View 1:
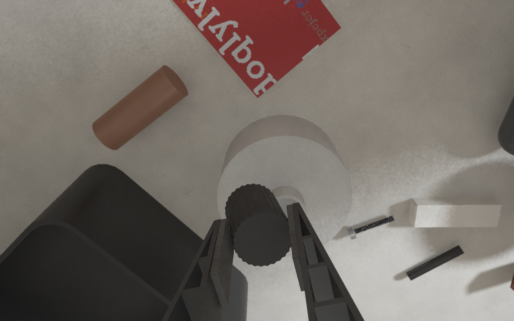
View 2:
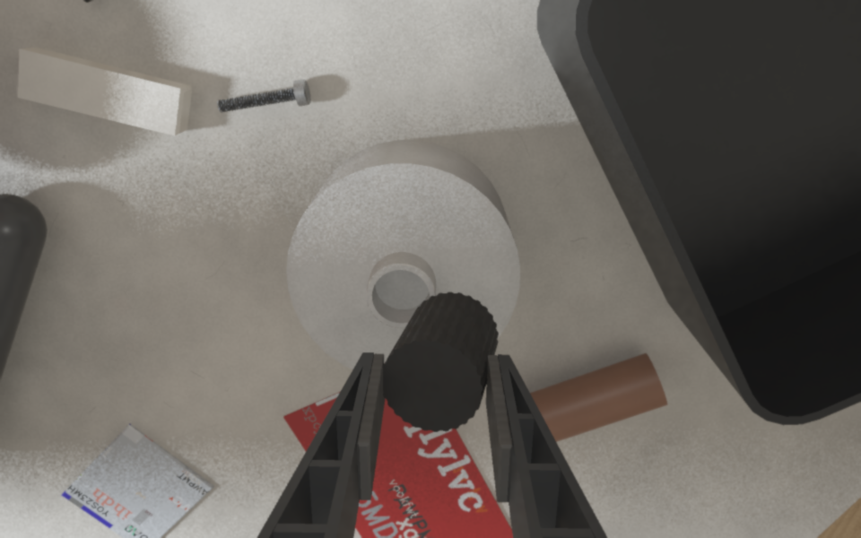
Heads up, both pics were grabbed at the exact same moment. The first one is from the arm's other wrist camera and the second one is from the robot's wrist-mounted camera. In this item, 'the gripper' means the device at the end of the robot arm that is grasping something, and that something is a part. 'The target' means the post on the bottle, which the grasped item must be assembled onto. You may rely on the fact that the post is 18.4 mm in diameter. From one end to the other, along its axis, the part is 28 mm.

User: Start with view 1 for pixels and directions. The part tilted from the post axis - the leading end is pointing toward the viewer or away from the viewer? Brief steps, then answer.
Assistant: Leading end at (251, 208)
20 mm back along its center line: (259, 229)
If it were straight, that would be at (249, 232)
The difference has a component of 1.7 px toward the viewer
At about 2.2 px/mm, that's 1.7 / 2.2 = 0.8 mm
Its tail end leans asin(0.8 / 20) = 2° that way, so its leading end points away from the viewer
Answer: away
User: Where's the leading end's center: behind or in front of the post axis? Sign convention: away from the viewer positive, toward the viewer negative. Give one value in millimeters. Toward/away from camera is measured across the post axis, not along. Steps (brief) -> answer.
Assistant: View 1: leading end at (251, 208), post at (285, 213)
View 2: leading end at (453, 333), post at (400, 296)
Let g be the gap along the axis, d the offset away from view 1's camera, and s the offset to the right in view 1
s ≈ -15.4 mm
In view 1 it looks -3.7 mm out along the axis: 0.49 g + 0.87 d + 0.07 s = -3.7
In view 2 it looks 7.5 mm out along the axis: 0.39 g - 0.92 d - 0.07 s = 7.5
Solving: g = 4.0 mm, d = -5.3 mm
Answer: -5.3
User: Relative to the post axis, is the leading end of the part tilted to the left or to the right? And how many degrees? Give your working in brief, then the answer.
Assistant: Leading end at (251, 208)
20 mm back along its center line: (259, 229)
If it were straight, that would be at (249, 232)
The difference has a component of 10.0 px to the right
At about 2.54 px/mm, that's 10.0 / 2.54 = 3.9 mm
Its tail end leans asin(3.9 / 20) = 11° that way, so its leading end points to the left
Answer: left, 11°
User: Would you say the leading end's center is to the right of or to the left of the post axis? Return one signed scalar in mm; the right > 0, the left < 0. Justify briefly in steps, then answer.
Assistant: Leading end at (251, 208), post at (285, 213)
Gap along the axis ≈ 4.1 mm
Pushed straight on, it lands at (251, 203)
Its miss has a component of 34.2 px to the left
Scale that way ≈ 2.23 px/mm
Offset = 34.2 / 2.23 = 15.3 mm
Answer: -15.3
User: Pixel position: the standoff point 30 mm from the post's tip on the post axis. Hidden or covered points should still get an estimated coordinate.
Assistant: (290, 251)
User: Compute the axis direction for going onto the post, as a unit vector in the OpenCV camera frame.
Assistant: [0.01, -0.37, 0.93]
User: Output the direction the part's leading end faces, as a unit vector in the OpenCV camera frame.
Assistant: [-0.18, -0.32, 0.93]
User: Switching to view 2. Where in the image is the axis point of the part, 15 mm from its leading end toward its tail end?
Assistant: (442, 360)
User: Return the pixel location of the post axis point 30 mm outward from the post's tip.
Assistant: (393, 349)
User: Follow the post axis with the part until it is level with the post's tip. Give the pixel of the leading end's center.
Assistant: (453, 326)
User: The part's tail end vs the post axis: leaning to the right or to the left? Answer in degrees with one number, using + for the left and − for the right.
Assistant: 12
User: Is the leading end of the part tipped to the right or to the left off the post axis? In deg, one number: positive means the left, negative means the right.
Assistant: -12
